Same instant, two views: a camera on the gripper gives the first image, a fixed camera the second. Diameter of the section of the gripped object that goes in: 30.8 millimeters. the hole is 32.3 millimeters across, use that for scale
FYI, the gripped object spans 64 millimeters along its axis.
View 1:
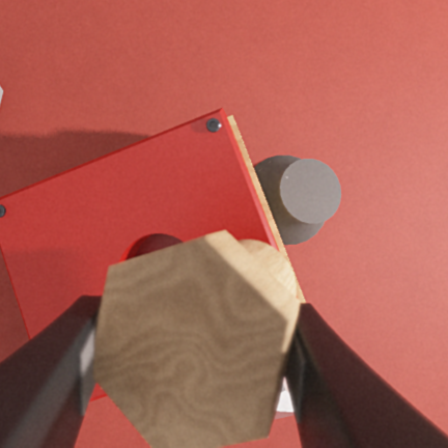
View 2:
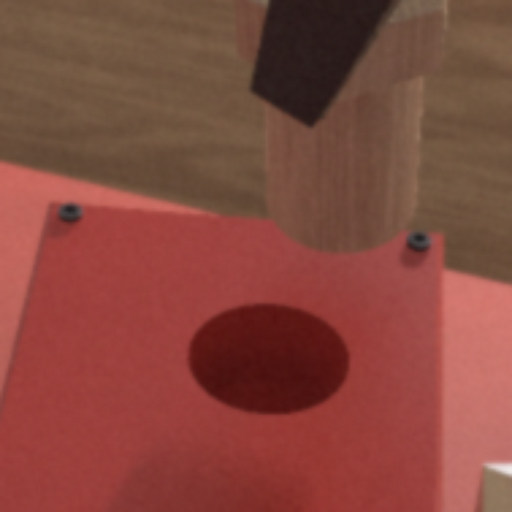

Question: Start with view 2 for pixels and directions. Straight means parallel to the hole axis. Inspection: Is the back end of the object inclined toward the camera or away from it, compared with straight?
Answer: The back end is inclined 9° toward the camera.

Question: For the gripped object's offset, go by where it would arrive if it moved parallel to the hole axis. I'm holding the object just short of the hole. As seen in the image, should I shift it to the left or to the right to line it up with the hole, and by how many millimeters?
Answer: To the left, 12.0 mm

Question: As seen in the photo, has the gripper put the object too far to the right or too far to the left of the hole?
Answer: It has put it too far to the right.

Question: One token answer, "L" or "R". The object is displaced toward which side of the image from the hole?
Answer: R

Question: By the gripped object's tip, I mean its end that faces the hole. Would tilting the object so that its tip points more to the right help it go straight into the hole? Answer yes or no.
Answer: no

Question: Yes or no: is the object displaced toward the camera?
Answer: No
